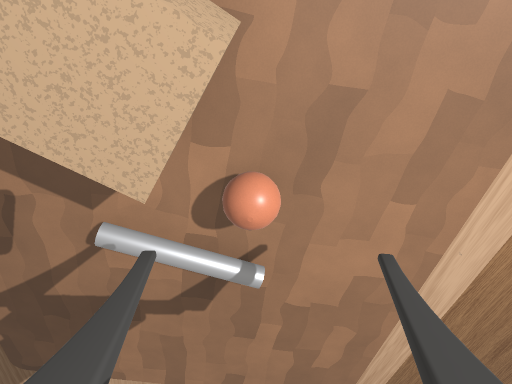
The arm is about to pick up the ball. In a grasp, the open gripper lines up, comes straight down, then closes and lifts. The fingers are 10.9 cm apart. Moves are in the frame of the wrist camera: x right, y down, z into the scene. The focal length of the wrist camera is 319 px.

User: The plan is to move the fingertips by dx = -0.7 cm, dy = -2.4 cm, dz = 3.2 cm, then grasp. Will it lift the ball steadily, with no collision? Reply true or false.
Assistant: true

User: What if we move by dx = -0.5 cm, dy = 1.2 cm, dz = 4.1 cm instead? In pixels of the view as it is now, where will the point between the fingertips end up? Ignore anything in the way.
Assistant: [255, 261]

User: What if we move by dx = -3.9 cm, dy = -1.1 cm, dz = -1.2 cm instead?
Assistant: [180, 235]

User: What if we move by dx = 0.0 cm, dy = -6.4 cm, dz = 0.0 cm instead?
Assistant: [265, 124]

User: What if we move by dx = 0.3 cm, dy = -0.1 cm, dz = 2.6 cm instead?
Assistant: [269, 245]
